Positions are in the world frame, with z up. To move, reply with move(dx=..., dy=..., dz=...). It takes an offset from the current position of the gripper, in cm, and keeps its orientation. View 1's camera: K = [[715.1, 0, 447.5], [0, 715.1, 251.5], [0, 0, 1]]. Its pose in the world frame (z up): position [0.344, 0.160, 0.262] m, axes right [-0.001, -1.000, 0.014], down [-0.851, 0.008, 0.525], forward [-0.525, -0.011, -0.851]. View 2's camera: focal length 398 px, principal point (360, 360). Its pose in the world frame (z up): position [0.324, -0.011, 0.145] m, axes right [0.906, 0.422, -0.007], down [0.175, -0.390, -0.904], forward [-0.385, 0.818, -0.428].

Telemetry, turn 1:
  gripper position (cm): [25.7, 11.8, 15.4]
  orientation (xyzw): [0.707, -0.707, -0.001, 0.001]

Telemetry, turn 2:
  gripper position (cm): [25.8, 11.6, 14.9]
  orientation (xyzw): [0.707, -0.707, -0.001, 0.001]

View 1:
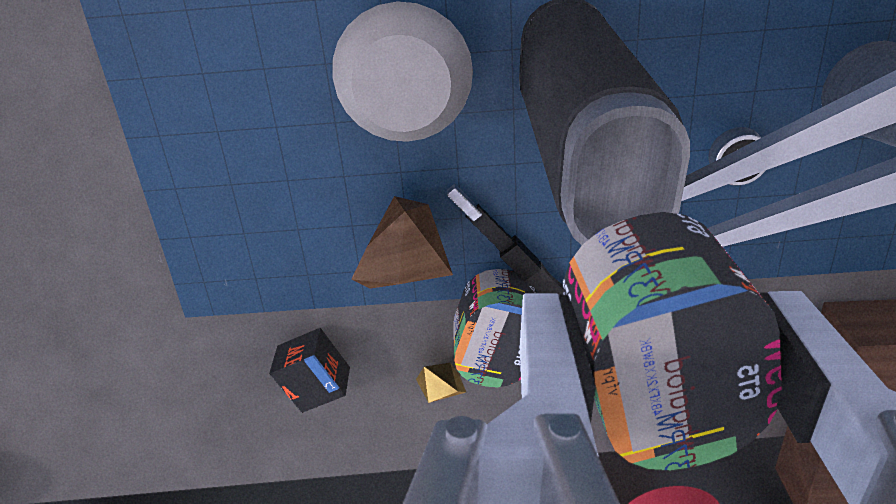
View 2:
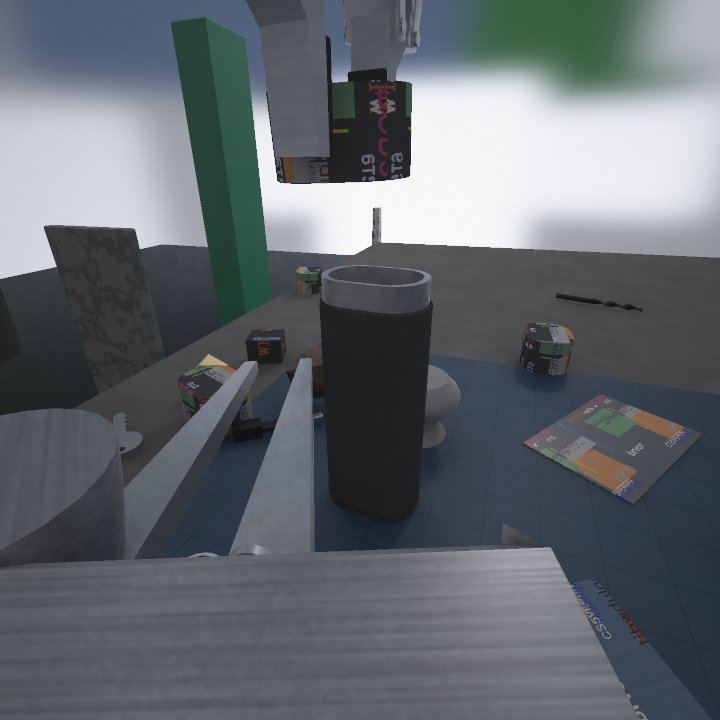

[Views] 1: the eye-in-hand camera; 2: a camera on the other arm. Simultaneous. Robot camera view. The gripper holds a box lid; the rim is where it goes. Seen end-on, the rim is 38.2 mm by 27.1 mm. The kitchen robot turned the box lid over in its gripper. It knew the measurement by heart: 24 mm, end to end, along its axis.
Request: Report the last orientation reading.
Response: [0.707, -0.707, -0.001, 0.001]
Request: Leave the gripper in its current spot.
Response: move(dx=0.0, dy=0.0, dz=0.0)
